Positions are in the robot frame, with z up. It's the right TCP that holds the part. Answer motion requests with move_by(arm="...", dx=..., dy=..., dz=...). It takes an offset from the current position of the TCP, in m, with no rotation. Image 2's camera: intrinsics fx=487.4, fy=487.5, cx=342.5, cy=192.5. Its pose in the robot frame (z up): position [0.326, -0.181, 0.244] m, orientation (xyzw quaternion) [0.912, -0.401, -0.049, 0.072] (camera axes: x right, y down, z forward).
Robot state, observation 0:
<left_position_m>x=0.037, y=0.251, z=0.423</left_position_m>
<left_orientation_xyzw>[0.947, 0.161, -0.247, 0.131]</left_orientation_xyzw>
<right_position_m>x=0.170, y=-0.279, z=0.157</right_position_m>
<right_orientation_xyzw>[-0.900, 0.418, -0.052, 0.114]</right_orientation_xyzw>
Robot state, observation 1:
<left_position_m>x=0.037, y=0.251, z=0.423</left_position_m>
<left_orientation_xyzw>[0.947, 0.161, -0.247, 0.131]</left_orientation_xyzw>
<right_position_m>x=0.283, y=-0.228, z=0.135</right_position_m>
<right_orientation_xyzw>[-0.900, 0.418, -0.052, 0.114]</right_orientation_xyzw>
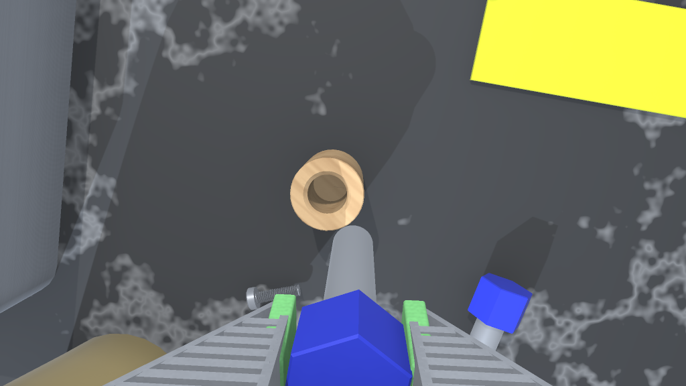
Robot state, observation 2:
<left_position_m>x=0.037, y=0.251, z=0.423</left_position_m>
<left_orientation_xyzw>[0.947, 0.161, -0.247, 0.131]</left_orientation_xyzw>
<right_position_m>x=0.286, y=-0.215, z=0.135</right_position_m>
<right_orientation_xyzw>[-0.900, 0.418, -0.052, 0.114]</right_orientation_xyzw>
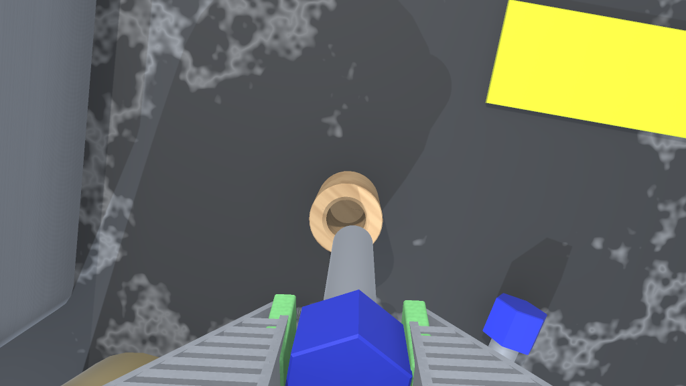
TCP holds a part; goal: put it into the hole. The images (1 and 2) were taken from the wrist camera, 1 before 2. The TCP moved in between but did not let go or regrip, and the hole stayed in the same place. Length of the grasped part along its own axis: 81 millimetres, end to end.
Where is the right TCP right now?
x=0.286, y=-0.215, z=0.135
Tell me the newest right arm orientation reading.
[-0.900, 0.418, -0.052, 0.114]
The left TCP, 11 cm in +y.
move_by(arm="left", dx=0.000, dy=0.110, dz=0.000)
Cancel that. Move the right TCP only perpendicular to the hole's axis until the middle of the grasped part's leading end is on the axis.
move_by(arm="right", dx=-0.002, dy=0.003, dz=0.000)
